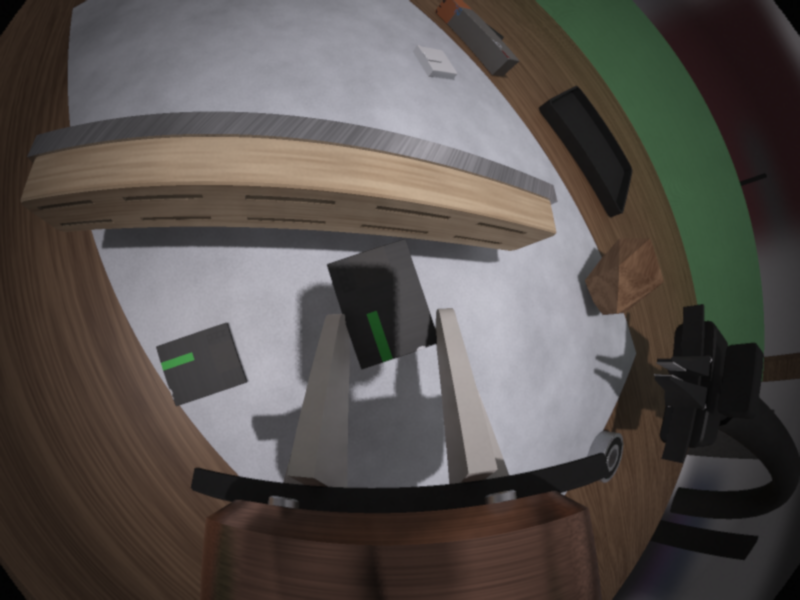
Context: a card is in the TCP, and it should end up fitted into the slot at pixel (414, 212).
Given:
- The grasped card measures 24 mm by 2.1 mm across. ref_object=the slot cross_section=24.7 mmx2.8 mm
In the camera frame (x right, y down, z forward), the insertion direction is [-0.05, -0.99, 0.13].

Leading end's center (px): (365, 251)
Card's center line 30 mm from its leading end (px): (398, 349)
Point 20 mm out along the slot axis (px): (419, 278)
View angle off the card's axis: 77.9°
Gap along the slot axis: 11 mm
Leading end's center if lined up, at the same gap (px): (417, 248)
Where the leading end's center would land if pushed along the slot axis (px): (365, 216)
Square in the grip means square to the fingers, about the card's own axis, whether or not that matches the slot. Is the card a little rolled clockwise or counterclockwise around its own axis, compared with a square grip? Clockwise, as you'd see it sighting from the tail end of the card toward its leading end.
Clockwise
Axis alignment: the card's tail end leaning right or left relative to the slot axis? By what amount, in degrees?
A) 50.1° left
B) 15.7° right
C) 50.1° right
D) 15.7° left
B
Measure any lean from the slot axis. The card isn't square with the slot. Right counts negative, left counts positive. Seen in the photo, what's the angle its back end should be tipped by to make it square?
15.7°
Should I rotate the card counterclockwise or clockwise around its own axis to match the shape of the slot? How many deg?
Clockwise, 20.4°
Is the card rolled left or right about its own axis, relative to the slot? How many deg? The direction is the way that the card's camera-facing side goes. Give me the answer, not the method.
Left, 20.4°
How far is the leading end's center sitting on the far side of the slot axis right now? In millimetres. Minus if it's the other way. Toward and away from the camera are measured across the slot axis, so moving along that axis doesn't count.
1
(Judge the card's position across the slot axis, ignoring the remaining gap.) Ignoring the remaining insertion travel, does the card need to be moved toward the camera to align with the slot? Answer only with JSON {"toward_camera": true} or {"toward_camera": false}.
{"toward_camera": true}
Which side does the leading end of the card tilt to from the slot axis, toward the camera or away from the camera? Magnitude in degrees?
Toward, 5.8°
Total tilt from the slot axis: 16.7°
